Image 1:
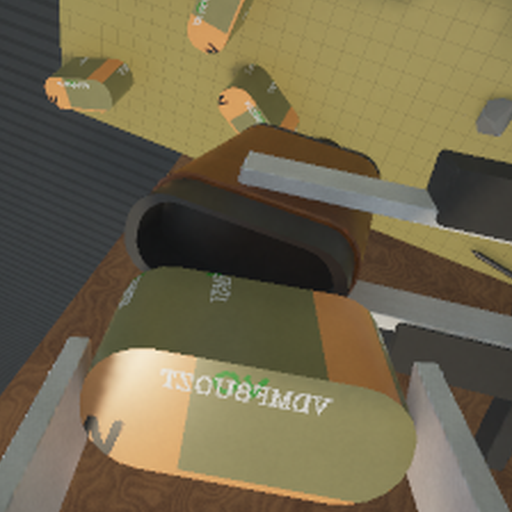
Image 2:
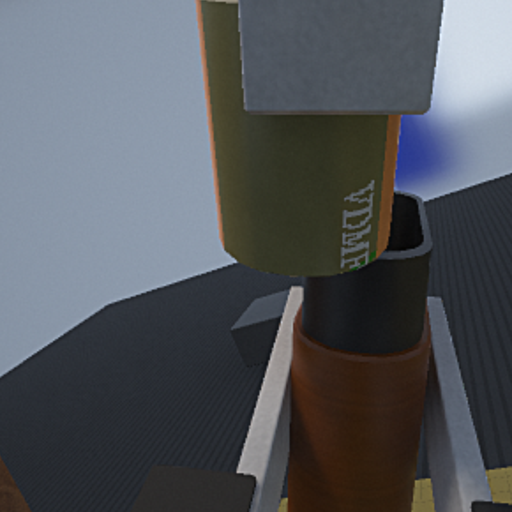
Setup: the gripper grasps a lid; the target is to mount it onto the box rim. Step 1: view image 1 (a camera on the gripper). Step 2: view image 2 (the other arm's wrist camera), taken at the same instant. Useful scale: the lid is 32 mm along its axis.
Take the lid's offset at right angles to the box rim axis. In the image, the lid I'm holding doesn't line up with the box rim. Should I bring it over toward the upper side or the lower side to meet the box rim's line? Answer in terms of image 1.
upper
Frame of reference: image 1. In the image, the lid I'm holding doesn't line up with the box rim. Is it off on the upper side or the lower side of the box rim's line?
lower
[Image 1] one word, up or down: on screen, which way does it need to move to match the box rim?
up
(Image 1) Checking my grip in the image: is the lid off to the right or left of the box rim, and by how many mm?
Right, 6.2 mm
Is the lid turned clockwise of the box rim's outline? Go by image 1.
No.
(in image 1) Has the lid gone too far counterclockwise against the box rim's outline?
Yes
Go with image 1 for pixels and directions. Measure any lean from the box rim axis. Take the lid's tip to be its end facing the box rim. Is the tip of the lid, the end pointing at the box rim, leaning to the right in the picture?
No
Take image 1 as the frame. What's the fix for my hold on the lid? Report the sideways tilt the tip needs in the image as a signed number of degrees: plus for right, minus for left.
13.6°
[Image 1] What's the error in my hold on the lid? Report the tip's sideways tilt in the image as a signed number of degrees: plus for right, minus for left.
-13.6°
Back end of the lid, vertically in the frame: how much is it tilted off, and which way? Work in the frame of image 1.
2.6°, down
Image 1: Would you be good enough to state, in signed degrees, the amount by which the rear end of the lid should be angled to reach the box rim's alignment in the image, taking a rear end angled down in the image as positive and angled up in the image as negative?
-2.6°
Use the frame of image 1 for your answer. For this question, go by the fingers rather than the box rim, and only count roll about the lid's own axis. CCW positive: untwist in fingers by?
+7.1°
